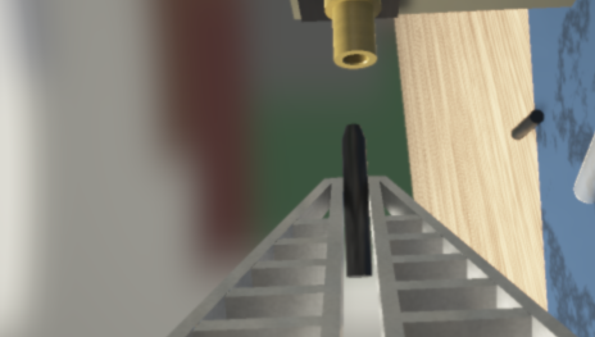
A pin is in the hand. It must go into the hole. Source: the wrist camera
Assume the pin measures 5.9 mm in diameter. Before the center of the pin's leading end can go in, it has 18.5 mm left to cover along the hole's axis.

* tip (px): (353, 126)
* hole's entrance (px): (355, 59)
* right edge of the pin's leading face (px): (360, 125)
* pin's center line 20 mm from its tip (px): (356, 207)
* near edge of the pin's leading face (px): (352, 123)
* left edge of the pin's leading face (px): (345, 126)
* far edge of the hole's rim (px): (355, 64)
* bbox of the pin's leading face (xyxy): [345, 123, 360, 128]
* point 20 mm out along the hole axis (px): (359, 134)
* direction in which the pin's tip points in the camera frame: [-0.04, -0.94, 0.33]
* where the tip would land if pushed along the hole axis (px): (350, 57)

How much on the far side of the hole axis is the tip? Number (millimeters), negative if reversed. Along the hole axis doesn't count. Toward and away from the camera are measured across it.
-2

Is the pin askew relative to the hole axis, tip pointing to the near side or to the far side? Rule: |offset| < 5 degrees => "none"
none

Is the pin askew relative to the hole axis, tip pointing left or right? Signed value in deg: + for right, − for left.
0.0
